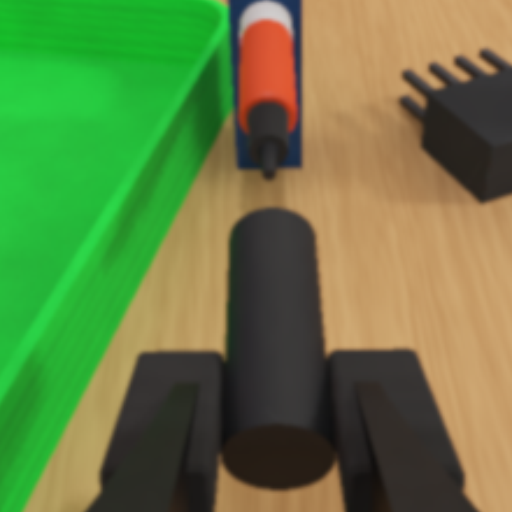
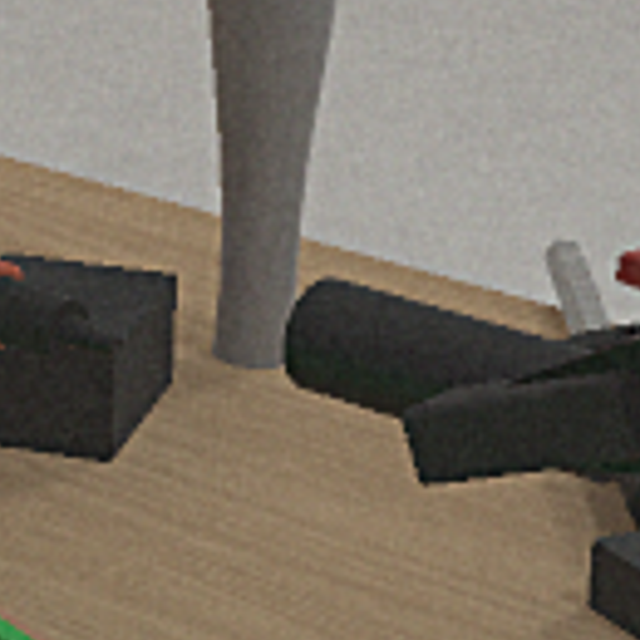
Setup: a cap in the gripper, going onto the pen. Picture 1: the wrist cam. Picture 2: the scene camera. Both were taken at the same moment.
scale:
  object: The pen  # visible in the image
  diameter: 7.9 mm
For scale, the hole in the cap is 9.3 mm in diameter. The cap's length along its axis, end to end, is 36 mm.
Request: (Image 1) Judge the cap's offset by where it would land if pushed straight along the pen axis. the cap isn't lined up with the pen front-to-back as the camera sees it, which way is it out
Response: forward, toward the camera
